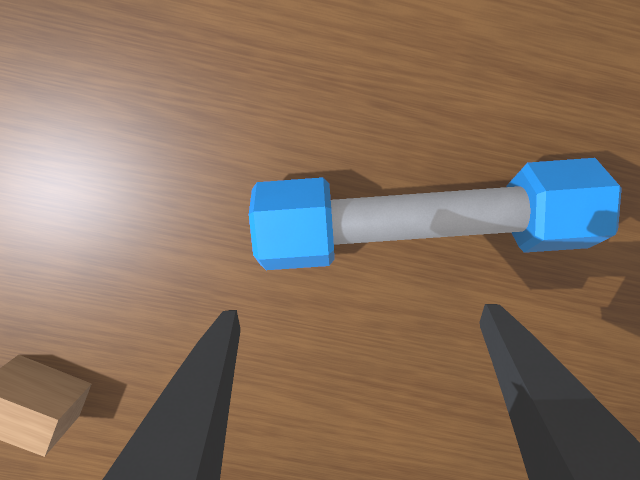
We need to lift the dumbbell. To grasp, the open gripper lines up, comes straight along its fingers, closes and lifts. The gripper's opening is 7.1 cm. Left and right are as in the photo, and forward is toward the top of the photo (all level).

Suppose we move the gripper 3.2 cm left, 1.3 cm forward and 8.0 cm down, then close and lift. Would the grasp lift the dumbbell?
No
